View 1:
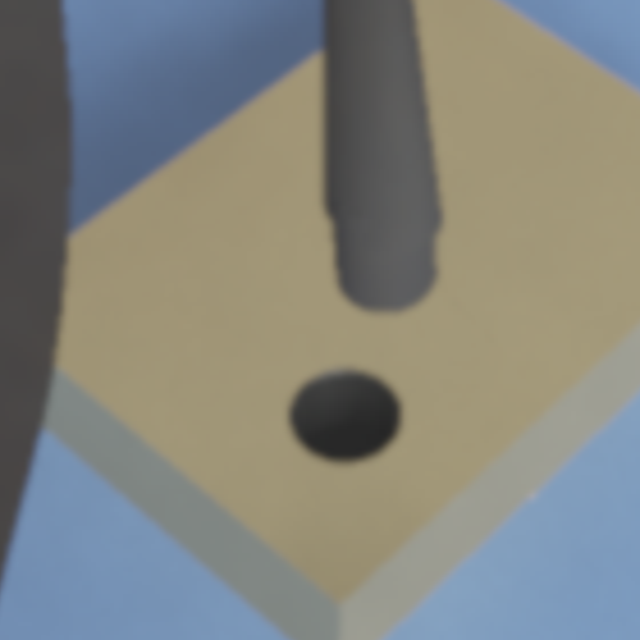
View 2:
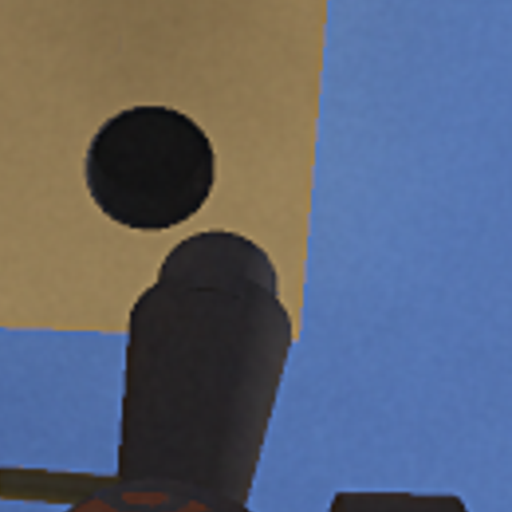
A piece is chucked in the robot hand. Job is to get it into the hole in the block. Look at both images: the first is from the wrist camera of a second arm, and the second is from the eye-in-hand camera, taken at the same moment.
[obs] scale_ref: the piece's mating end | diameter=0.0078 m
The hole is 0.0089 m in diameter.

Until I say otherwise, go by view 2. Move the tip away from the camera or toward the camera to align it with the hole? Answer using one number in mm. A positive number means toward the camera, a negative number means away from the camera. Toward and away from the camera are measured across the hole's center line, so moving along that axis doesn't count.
0.8

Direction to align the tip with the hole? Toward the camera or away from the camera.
toward

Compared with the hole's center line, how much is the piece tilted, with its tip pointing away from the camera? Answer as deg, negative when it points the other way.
1

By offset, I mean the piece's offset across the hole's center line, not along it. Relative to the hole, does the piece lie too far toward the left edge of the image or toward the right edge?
It lies too far toward the right edge.

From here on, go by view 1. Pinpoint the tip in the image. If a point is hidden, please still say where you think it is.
(386, 277)

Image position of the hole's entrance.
(345, 415)

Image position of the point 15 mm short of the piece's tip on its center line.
(377, 134)

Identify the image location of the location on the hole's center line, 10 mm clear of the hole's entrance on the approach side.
(347, 339)

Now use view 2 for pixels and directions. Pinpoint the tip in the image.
(218, 286)

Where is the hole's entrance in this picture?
(149, 168)

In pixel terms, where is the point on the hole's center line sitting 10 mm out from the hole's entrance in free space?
(150, 215)

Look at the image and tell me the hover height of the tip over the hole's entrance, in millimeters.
21.8

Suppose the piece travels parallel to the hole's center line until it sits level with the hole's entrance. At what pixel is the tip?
(208, 176)

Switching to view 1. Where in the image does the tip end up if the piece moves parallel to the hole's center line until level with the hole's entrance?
(379, 448)
